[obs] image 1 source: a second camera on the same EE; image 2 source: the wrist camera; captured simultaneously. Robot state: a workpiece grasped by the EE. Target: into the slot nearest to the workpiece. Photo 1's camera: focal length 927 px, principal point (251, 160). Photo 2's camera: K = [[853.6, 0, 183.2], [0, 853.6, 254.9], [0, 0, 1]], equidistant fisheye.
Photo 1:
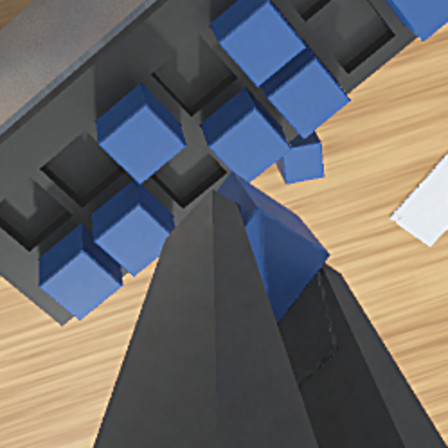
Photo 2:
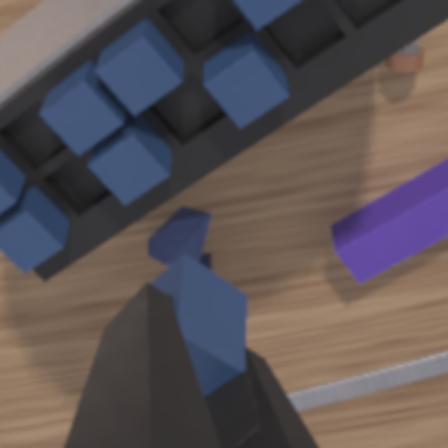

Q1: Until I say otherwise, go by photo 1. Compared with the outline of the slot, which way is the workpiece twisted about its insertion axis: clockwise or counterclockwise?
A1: It's twisted counterclockwise.

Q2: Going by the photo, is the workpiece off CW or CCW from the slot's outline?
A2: It's off 12° CCW.

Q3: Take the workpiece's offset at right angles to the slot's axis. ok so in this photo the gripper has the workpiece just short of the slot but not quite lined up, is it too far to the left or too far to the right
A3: too far to the left

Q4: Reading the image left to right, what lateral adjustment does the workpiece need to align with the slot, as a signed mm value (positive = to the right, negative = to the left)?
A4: +2.4 mm

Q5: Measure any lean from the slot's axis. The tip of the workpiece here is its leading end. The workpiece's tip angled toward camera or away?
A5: away

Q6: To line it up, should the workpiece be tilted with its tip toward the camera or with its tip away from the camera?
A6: Tilt it 7° with its tip toward the camera.

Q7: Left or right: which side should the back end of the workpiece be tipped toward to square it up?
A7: Left

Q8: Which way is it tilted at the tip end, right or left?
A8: left

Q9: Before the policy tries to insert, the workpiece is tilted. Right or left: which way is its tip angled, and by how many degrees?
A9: Left, 5 degrees

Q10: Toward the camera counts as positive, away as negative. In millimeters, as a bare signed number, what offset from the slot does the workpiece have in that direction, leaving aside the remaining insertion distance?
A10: 1.6

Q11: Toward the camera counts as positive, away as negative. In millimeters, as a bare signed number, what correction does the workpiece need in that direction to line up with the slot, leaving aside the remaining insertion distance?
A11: -1.6

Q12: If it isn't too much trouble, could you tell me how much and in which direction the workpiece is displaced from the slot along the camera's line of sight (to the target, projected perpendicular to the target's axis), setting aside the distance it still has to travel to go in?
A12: 1.6 mm toward the camera
